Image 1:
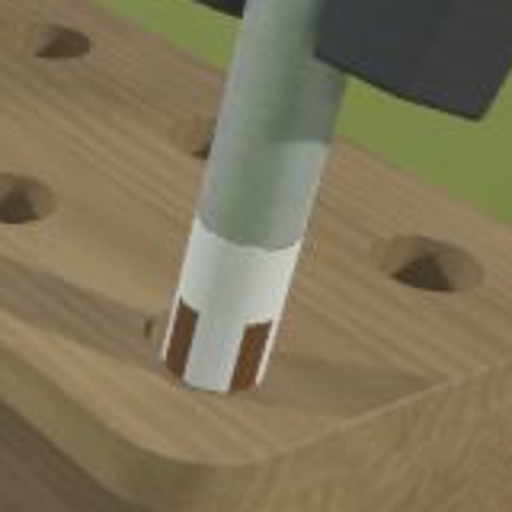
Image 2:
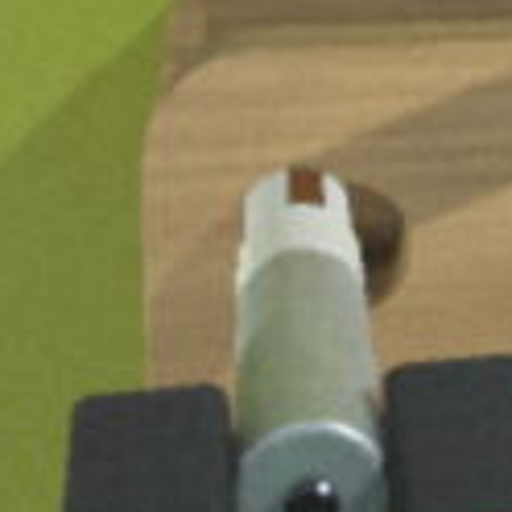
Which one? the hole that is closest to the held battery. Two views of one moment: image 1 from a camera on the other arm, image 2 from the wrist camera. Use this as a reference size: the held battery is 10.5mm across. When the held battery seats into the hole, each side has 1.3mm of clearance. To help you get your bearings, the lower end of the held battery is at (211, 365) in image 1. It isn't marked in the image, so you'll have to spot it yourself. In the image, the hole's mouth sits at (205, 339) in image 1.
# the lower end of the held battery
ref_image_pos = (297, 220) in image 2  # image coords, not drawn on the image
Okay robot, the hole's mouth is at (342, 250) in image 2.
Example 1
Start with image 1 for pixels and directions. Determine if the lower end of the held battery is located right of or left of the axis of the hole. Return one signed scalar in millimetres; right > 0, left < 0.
+1
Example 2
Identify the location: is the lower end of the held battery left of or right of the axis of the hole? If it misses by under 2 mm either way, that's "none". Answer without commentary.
none
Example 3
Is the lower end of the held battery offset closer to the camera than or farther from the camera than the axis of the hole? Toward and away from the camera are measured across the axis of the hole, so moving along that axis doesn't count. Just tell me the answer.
Closer
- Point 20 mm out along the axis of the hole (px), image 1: (247, 173)
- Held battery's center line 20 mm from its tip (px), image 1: (256, 196)
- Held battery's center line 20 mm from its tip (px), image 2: (302, 324)
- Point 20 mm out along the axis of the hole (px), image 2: (355, 356)
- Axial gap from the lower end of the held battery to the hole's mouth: 0 mm
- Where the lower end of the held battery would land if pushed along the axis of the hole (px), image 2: (297, 220)
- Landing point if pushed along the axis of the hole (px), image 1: (211, 367)
